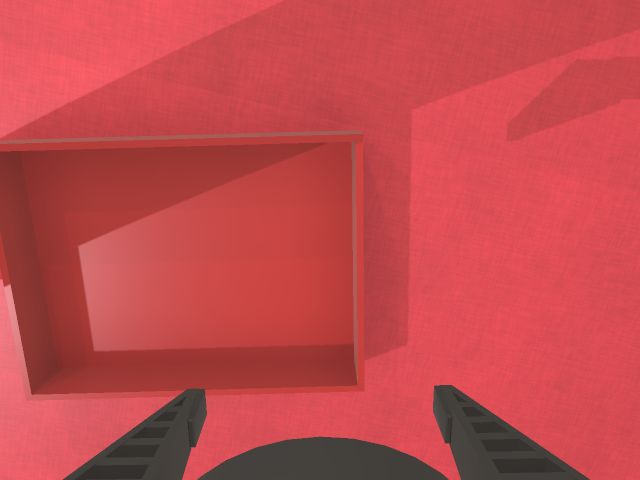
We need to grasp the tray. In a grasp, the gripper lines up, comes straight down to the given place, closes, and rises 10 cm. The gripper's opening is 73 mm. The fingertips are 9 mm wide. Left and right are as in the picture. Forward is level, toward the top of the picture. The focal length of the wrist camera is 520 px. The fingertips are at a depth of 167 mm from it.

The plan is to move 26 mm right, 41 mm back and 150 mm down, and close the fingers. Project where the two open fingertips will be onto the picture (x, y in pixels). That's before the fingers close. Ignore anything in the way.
(301, 324) and (418, 323)

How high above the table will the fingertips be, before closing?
21 mm

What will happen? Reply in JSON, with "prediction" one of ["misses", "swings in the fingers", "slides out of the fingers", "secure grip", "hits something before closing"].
{"prediction": "secure grip"}
